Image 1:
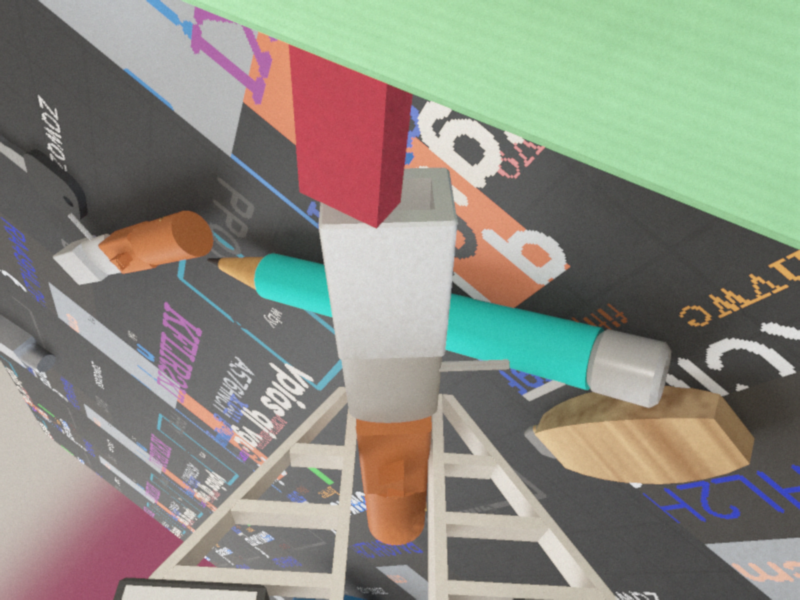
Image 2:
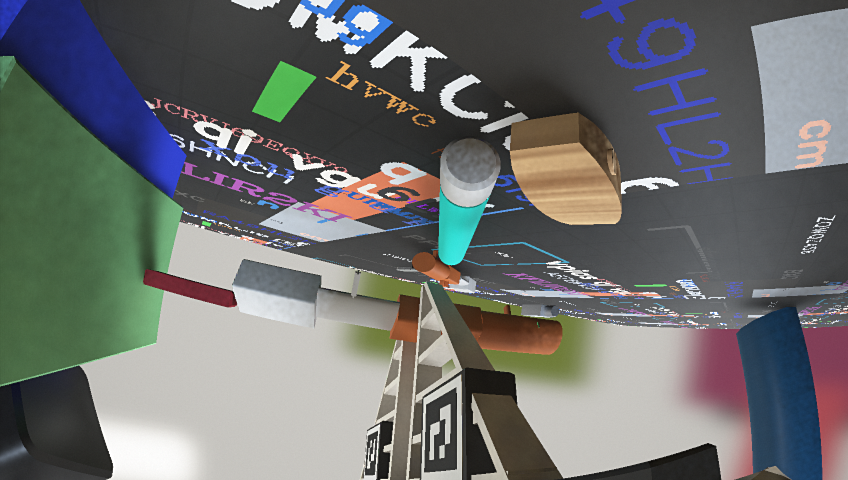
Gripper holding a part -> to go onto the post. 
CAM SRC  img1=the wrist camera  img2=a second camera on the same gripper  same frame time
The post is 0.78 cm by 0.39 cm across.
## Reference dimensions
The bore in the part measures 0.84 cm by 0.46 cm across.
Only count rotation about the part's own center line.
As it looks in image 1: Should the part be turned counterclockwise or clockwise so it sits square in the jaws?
clockwise
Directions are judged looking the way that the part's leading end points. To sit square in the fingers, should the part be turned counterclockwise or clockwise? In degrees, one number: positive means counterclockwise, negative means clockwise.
4
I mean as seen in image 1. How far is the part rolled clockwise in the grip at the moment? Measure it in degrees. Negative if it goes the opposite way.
-4
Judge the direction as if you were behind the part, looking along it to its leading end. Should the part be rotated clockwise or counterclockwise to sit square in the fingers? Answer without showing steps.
counterclockwise
